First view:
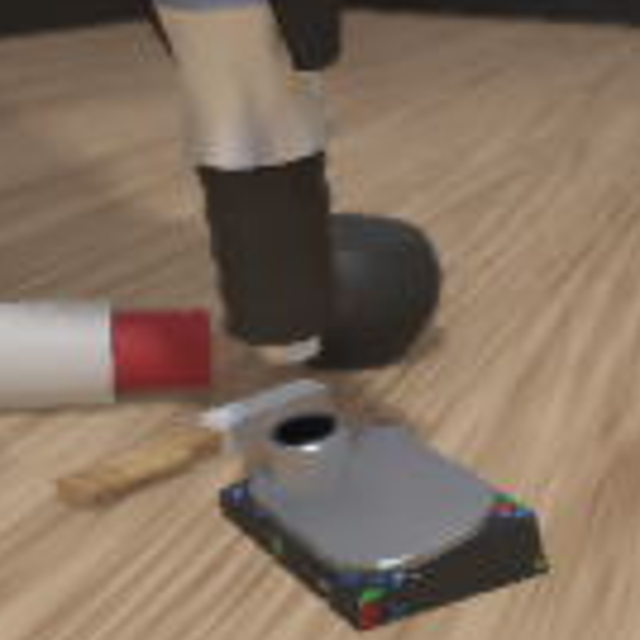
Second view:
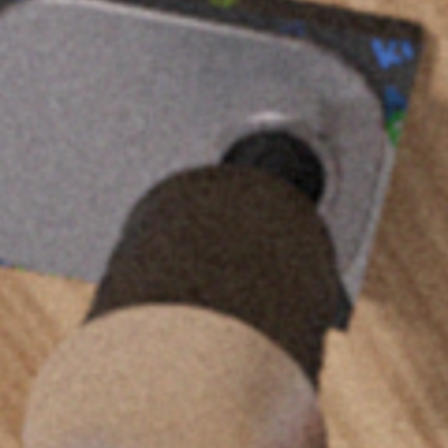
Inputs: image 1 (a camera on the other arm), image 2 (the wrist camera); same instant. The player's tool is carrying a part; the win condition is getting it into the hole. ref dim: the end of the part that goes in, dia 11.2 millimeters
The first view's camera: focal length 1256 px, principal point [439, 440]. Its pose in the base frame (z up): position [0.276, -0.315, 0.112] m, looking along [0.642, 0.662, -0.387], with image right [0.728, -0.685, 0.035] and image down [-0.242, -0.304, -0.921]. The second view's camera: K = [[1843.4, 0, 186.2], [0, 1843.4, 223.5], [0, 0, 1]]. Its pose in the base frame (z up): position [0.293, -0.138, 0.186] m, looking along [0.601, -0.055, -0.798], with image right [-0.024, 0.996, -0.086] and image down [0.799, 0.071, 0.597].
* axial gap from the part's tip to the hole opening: 18.7 mm
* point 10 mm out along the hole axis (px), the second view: [270, 219]
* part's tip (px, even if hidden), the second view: [235, 237]

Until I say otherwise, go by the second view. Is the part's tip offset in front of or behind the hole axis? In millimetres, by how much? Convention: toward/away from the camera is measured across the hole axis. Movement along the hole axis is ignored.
in front, 1.8 mm

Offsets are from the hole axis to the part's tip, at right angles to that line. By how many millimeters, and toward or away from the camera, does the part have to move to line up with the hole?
1.8 mm away from the camera.
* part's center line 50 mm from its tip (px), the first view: [247, 72]
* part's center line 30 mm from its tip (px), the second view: [191, 386]
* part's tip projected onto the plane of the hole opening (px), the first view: [309, 438]
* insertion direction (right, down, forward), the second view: [0.05, -0.42, 0.91]
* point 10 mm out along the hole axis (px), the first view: [295, 383]
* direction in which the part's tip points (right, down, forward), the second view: [0.15, -0.42, 0.90]
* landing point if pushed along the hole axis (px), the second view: [239, 164]
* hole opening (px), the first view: [305, 429]
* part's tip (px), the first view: [289, 348]

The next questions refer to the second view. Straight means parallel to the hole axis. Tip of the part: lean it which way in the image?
Left

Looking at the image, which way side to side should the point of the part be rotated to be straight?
Left
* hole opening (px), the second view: [270, 180]
